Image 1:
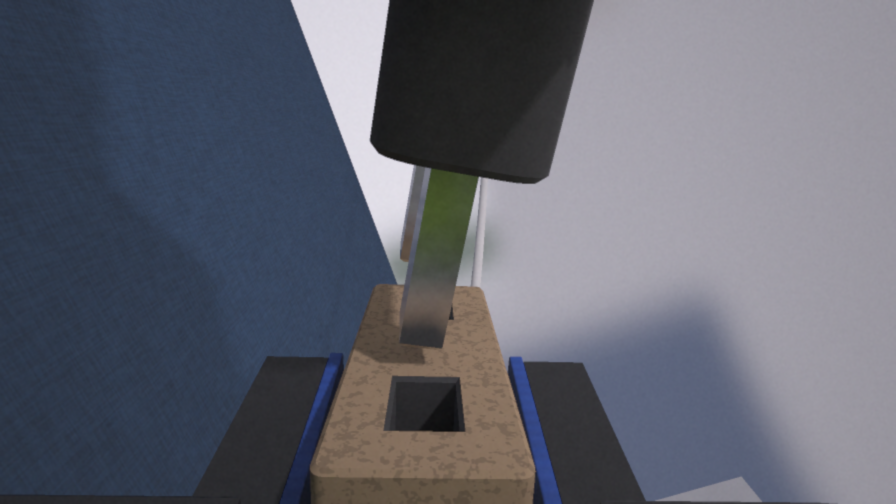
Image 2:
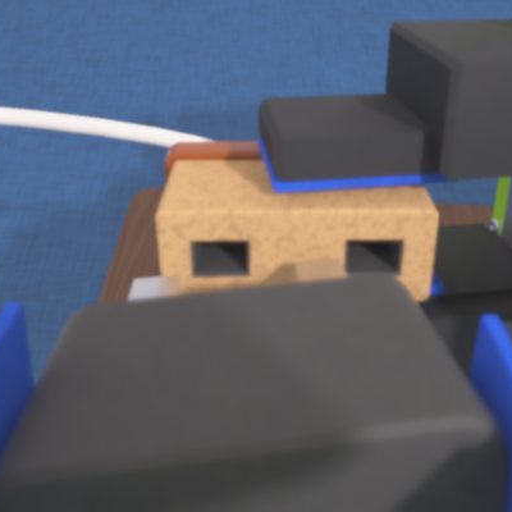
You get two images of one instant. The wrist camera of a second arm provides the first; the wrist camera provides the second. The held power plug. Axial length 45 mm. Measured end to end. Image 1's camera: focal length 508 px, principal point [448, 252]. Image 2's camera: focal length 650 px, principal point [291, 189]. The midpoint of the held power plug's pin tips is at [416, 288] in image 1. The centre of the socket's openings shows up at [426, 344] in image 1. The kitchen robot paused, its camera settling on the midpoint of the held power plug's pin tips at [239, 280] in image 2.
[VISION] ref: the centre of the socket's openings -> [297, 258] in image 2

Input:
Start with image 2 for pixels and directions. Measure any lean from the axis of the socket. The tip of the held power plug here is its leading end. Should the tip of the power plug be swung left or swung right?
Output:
It should be swung right.
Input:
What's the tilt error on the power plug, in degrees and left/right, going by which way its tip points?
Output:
4° left
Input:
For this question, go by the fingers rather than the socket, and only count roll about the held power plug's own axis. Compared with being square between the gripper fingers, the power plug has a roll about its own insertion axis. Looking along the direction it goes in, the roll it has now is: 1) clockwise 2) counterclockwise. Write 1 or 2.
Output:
2
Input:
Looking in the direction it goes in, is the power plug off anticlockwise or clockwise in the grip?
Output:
anticlockwise
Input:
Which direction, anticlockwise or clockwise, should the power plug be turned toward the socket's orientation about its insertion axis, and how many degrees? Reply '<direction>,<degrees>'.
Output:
clockwise,4
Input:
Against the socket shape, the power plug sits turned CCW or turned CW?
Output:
CCW
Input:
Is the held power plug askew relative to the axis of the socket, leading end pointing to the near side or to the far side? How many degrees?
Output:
far side, 9°
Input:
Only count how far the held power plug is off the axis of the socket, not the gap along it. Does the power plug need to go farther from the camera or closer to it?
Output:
Closer to the camera, by 1.5 mm.
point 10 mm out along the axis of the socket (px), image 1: [429, 251]
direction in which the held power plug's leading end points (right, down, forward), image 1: [-0.19, 0.93, 0.32]
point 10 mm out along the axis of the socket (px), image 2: [300, 298]
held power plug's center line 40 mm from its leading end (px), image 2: [253, 482]
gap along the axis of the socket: 0.0033 m
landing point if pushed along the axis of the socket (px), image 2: [240, 267]
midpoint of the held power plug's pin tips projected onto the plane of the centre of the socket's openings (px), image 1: [415, 314]
